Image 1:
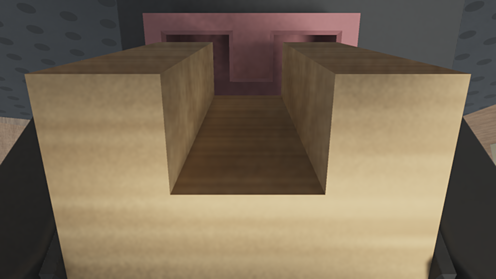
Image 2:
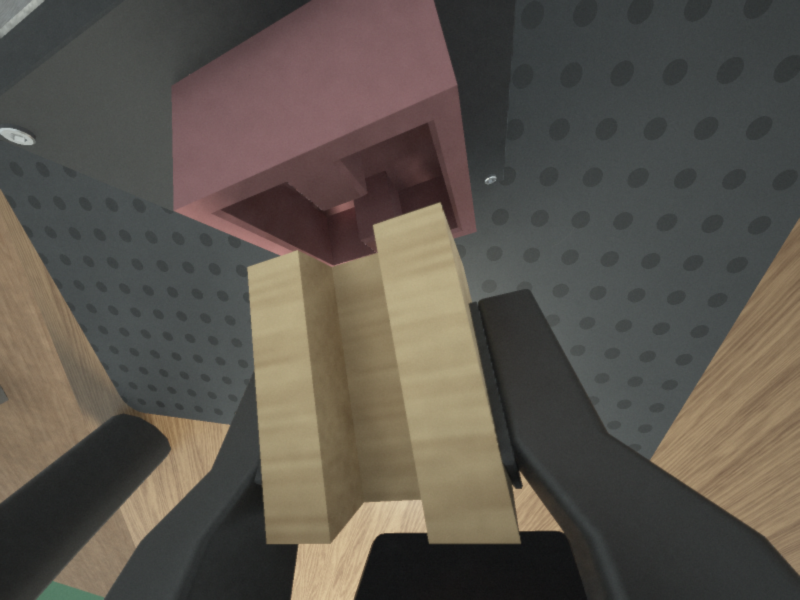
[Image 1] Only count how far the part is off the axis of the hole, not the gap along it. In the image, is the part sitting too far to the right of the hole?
No

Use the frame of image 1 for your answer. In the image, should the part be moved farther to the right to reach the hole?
Yes

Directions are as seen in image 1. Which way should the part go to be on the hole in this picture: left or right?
right

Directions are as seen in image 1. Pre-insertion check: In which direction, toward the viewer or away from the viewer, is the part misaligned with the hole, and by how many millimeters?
Toward the viewer, 1 mm

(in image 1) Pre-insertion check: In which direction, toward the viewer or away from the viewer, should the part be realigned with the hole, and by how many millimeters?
Away from the viewer, 1 mm

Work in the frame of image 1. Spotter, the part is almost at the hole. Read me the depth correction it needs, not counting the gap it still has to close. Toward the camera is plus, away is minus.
-1 mm
